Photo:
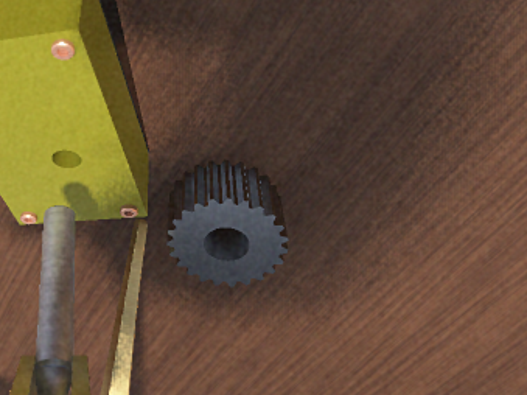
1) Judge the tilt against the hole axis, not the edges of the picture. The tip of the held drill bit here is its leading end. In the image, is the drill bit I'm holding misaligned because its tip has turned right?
No
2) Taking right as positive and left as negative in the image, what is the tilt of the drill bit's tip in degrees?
-5°
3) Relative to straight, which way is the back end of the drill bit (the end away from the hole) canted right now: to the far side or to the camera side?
Camera side
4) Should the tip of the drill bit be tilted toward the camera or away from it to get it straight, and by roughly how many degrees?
Toward the camera, 2°
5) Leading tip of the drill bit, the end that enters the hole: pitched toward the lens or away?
Away
